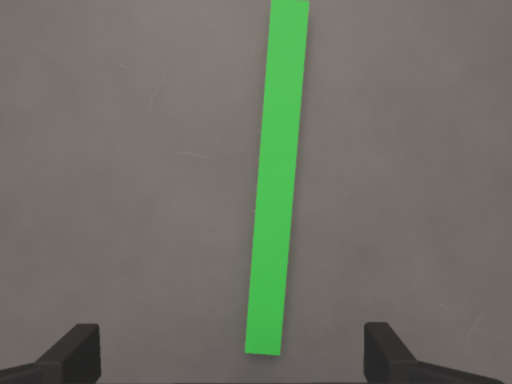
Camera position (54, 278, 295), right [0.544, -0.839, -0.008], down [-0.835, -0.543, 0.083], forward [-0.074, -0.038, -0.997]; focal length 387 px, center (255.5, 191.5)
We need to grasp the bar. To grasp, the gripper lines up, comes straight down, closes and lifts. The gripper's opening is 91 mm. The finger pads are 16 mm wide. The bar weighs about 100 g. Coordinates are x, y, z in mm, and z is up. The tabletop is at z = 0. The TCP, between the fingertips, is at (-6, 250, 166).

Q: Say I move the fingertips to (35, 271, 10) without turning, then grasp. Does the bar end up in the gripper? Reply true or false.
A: true

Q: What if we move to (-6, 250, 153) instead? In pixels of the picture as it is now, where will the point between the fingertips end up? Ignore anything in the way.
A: (234, 332)

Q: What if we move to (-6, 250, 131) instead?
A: (237, 310)
